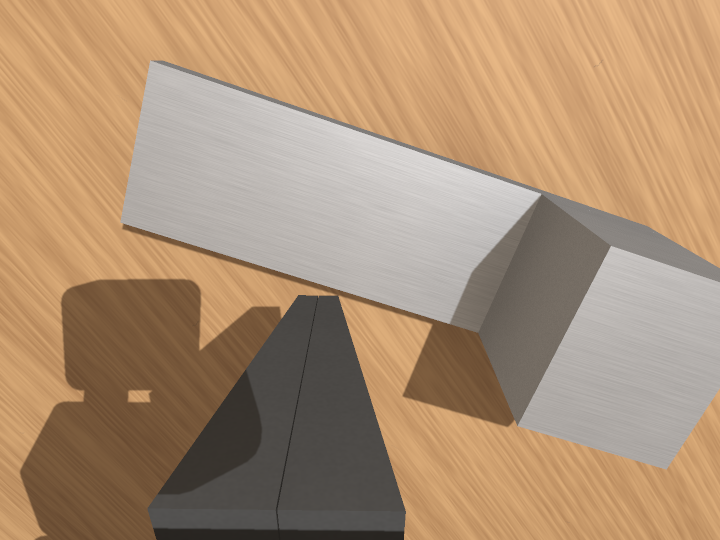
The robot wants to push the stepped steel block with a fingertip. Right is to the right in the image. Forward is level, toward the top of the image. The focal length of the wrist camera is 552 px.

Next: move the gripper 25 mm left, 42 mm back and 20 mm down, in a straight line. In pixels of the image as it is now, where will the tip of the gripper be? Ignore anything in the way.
(243, 416)

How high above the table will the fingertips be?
33 mm

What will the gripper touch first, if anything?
Nothing

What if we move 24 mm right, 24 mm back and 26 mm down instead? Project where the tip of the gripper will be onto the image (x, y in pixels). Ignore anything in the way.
(410, 354)

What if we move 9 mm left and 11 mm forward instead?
(279, 272)
